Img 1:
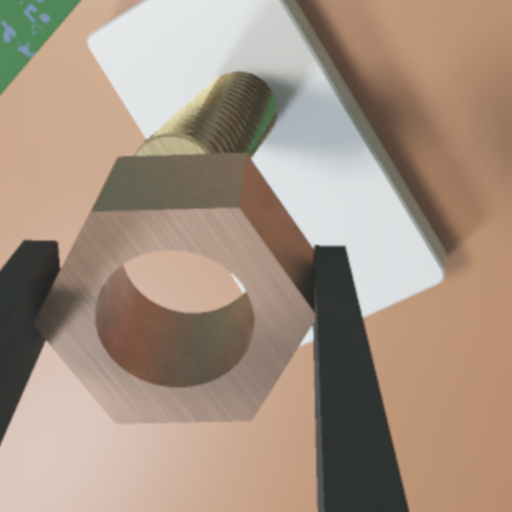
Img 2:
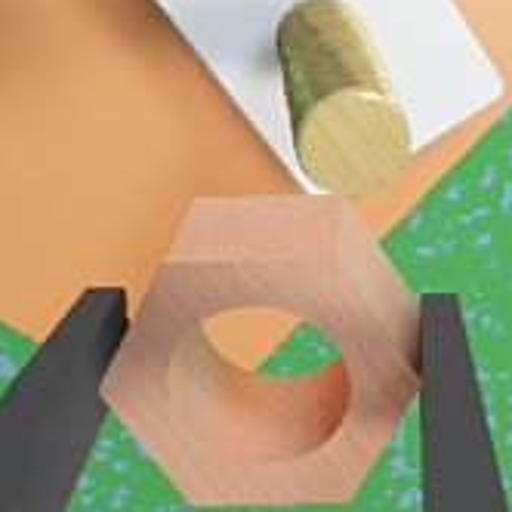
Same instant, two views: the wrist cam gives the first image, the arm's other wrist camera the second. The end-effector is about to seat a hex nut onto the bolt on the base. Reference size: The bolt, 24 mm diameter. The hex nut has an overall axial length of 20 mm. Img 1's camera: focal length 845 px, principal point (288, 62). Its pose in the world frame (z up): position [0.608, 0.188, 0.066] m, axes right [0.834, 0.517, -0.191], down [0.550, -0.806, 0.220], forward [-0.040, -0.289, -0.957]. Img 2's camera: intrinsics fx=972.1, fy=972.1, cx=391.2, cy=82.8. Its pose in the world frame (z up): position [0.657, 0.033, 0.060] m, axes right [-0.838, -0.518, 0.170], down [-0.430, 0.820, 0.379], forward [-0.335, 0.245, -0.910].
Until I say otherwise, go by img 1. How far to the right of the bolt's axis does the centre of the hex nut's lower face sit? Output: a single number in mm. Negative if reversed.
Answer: +18.2
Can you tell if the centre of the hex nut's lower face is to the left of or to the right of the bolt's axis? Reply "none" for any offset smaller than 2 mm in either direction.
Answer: right
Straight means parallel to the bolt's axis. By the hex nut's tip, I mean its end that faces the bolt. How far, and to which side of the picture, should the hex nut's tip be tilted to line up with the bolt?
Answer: 10° to the right
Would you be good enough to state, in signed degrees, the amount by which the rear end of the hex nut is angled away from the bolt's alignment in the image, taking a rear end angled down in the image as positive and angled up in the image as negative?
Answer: +5°
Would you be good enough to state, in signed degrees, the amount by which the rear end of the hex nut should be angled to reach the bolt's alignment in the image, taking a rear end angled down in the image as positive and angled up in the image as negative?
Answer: -5°
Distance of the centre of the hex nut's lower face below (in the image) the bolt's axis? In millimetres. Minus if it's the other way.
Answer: -4.6
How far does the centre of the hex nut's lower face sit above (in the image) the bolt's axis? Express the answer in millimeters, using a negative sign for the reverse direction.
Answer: +4.6
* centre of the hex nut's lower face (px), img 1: (190, 252)
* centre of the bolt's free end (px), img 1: (174, 181)
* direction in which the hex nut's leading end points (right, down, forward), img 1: [0.01, -0.31, 0.95]
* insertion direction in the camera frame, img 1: [0.19, -0.22, 0.96]
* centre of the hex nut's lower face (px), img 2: (278, 308)
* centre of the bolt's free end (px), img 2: (354, 146)
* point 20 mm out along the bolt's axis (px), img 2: (369, 195)
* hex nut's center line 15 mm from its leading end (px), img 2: (265, 364)
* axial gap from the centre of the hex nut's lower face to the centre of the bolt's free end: 44.8 mm
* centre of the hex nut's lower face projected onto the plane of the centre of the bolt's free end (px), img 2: (263, 174)
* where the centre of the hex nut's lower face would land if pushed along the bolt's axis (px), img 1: (249, 167)
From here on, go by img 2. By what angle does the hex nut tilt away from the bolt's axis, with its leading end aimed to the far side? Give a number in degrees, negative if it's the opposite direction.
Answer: +6
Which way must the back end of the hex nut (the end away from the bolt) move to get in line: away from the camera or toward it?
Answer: Away from the camera
